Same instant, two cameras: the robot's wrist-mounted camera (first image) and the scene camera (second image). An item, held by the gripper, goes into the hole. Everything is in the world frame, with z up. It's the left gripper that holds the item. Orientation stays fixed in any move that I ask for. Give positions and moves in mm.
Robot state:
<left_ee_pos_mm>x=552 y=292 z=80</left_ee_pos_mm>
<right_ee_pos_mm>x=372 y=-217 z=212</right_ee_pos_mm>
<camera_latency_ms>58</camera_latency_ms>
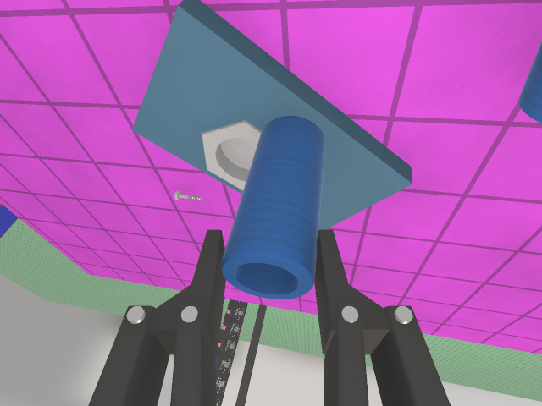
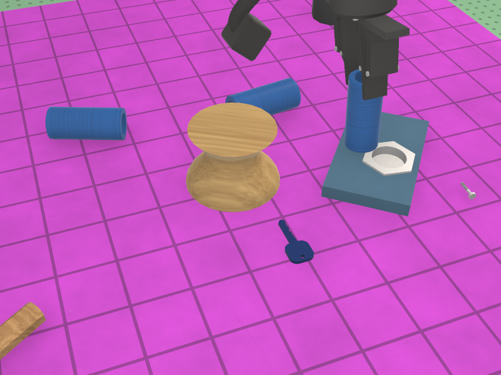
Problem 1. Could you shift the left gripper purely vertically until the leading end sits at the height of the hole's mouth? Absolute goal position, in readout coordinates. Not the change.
x=552 y=292 z=79
